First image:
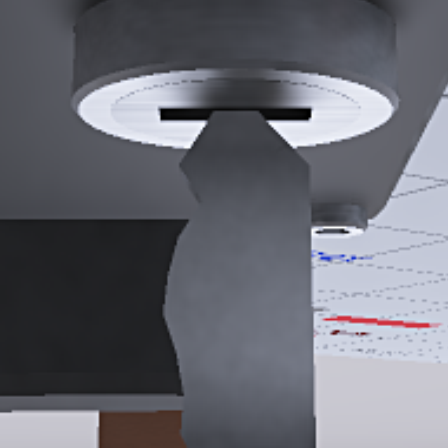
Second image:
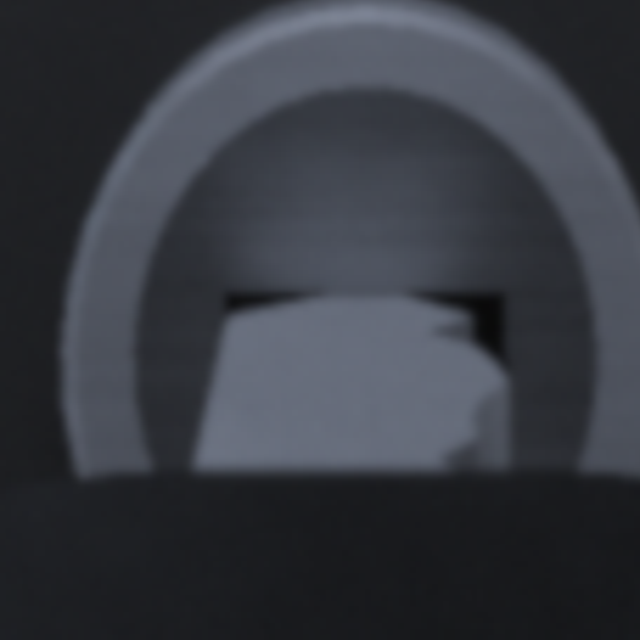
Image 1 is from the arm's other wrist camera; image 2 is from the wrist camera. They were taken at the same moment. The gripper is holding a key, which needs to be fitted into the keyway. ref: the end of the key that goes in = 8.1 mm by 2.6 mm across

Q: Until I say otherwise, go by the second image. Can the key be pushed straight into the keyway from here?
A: Yes. It's lined up and straight, so slide it straight in.
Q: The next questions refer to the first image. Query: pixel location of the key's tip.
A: (235, 117)
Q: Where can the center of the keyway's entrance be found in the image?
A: (235, 113)
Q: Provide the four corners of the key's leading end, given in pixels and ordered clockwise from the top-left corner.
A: (213, 111), (257, 111), (256, 122), (214, 122)
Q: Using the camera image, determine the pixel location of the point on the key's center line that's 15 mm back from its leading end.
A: (235, 402)
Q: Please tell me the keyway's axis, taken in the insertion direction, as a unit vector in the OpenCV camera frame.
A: [0.00, -0.91, 0.41]
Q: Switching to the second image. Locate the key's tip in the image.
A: (364, 345)
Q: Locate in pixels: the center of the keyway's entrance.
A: (365, 350)
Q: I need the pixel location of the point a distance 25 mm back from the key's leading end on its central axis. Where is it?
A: (364, 611)
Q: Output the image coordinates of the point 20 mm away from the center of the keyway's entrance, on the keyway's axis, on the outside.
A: (365, 548)
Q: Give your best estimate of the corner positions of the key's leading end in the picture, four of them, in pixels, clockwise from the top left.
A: (325, 295), (404, 295), (405, 395), (324, 395)
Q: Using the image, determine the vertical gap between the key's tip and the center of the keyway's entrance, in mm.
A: 0 mm
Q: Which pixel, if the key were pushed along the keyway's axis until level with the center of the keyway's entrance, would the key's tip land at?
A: (364, 344)
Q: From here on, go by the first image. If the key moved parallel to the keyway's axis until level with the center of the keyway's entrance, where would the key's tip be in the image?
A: (235, 114)
